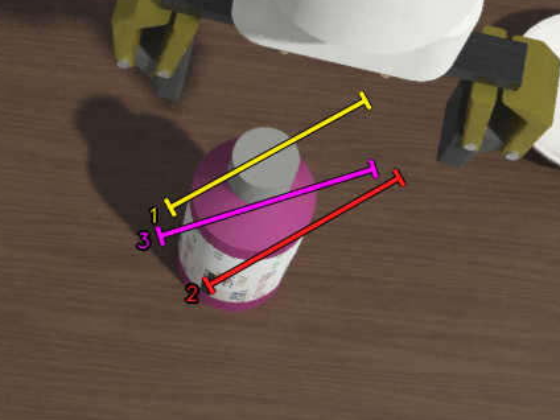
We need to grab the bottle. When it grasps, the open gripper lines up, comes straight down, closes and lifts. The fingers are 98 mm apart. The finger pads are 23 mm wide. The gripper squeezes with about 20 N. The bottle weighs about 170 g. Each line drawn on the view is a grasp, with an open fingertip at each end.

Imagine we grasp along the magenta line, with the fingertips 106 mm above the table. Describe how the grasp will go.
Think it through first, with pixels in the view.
Open fingertips: (160, 235) and (373, 169)
Way in: clear.
The fingers overlap it by 20 mm from their tips.
Width at the pads: 27 mm
Once gripped, the pads press on it head-on.
Weight: about 170 g
Center of mass: (244, 221), 7 mm horizontally from the middle of where it's gripped
The pads can hold that.
Answer: It's held firmly, and lifts cleanly.
